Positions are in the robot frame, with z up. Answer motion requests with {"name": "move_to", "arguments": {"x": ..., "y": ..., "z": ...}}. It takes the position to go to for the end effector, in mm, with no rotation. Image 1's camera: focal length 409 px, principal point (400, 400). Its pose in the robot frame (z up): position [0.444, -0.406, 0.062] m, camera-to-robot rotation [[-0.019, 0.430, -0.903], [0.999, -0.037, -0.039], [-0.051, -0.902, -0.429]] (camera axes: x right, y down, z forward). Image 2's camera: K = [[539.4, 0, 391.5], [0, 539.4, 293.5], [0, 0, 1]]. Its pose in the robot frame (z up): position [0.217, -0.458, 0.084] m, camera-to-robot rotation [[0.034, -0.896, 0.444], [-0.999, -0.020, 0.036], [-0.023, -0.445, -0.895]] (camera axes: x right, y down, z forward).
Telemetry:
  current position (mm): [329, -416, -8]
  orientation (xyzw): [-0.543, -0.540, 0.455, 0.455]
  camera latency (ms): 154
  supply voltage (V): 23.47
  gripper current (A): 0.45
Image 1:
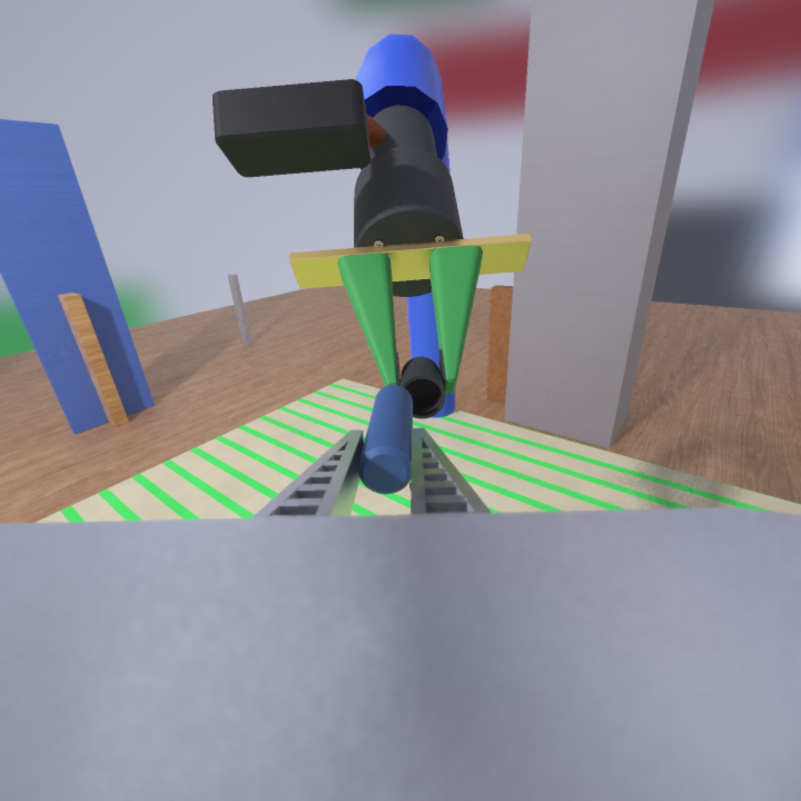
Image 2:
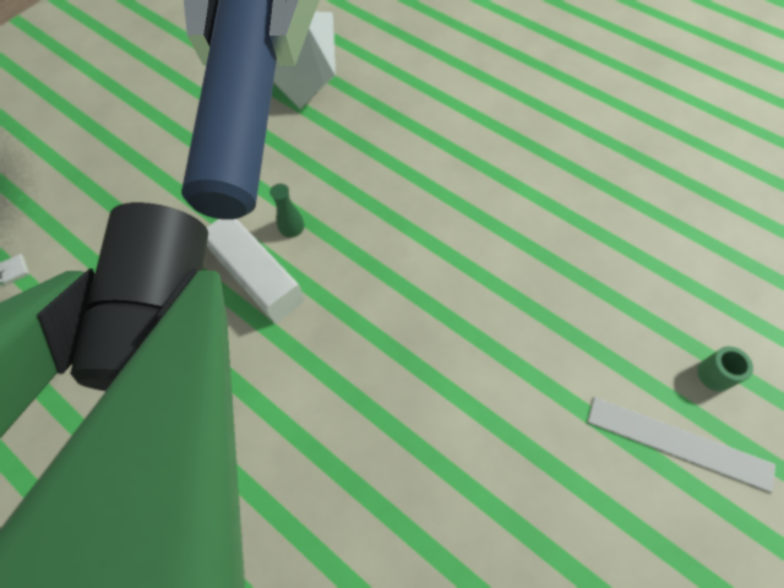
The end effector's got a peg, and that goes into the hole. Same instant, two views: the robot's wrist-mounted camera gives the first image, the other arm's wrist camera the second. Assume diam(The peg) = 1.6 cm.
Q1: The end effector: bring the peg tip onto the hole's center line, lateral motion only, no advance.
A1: {"name": "move_to", "arguments": {"x": 329, "y": -404, "z": -8}}
